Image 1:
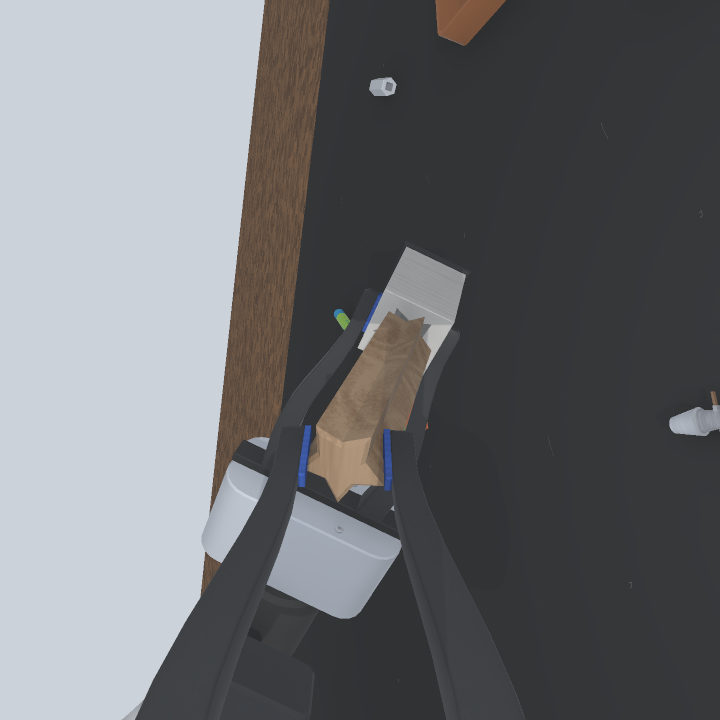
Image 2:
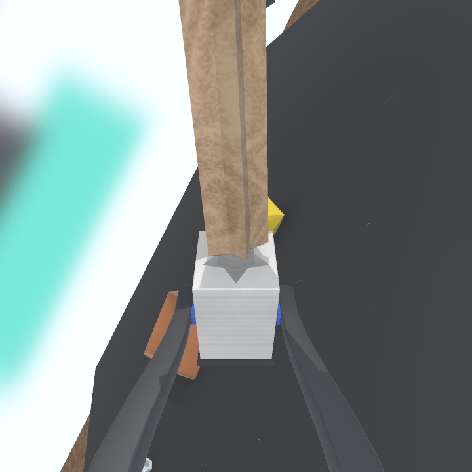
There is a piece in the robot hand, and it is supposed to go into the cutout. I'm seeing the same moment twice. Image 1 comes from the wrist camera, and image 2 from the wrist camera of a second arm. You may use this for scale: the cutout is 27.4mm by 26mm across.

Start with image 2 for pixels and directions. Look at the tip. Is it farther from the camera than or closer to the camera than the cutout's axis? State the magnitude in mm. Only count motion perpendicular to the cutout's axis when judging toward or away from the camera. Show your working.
Image 2: tip at [235, 246], cutout at [235, 257]
Image 1: tip at [404, 336], cutout at [403, 336]
Let g be the gap along the axis, d the offset away from image 2's camera, and s the offset to the right in image 2
s ≈ 0.0 mm
In image 2 it looks 4.6 mm out along the axis: 0.72 g + 0.69 d = 4.6
In image 1 it looks -0.1 mm out along the axis: 0.54 g - 0.84 d + 0.09 s = -0.1
Solving: g = 3.9 mm, d = 2.6 mm
Answer: 2.6 mm farther
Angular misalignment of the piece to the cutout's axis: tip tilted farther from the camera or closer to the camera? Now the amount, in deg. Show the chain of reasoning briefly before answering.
If it were straight, the piece would be seen about 48° from end-on
It's seen about 57° from end-on
Its tail end leans 57 - 48 = 9° farther from the camera, so its tip points closer to the camera
Answer: 9° closer
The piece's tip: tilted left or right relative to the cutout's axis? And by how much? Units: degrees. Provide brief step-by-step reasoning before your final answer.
Tip at [235, 246]
50 mm back along its center line: [227, 122]
If it were straight, that would be at [235, 130]
The difference has a component of 8.5 px left
At about 3.02 px/mm, that's 8.5 / 3.02 = 2.8 mm
Its tail end leans asin(2.8 / 50) = 3° that way, so its tip points right
Answer: 3° right
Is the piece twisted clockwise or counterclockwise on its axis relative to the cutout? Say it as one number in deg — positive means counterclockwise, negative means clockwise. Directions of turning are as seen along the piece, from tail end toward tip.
19
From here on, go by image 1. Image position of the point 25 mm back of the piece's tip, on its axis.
[393, 358]
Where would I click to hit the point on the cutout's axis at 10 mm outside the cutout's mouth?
[399, 347]
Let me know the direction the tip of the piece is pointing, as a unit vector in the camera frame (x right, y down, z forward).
[0.25, -0.39, 0.88]
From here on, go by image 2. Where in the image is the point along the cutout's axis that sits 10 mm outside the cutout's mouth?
[235, 239]
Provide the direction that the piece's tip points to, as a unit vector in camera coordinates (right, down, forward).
[0.06, 0.85, 0.52]
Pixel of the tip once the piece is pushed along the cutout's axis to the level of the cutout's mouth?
[235, 252]
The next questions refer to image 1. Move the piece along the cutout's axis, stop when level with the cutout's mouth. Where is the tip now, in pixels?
[406, 331]
